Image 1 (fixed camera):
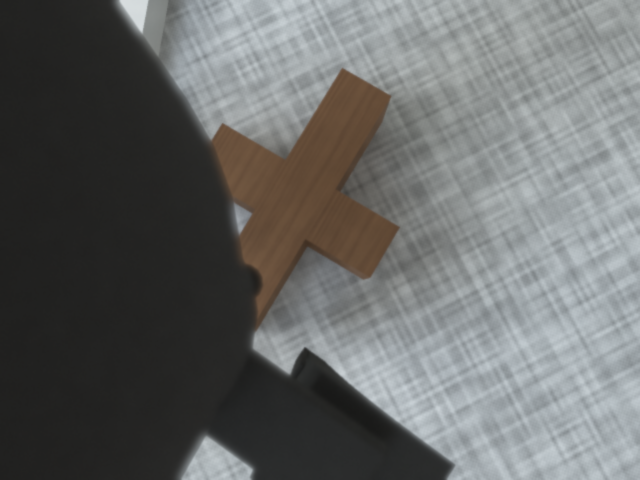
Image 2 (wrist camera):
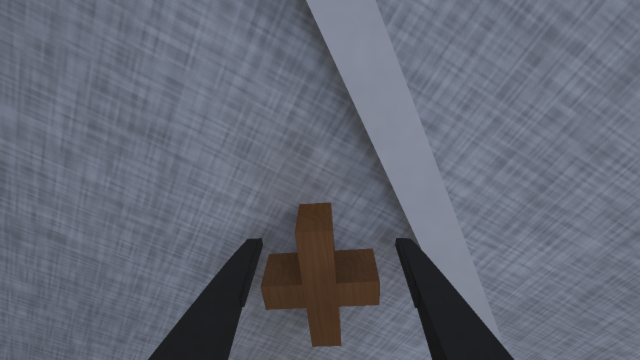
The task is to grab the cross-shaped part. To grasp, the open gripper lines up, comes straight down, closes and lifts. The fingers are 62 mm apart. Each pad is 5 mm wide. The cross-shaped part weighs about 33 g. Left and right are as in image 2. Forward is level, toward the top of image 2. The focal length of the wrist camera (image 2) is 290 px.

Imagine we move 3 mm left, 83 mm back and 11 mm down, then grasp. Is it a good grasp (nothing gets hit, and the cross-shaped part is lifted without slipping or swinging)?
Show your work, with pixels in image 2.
Open fingertips: [272, 334] and [370, 335]
Their height above the table: 14 mm
Way in: clear.
Between the pads: nothing. They close 3 mm to the side of it.
Answer: No

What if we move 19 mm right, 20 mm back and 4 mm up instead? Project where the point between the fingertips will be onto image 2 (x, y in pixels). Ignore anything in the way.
[367, 280]

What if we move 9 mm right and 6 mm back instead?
[346, 252]

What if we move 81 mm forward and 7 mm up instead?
[332, 52]

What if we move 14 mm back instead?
[328, 264]
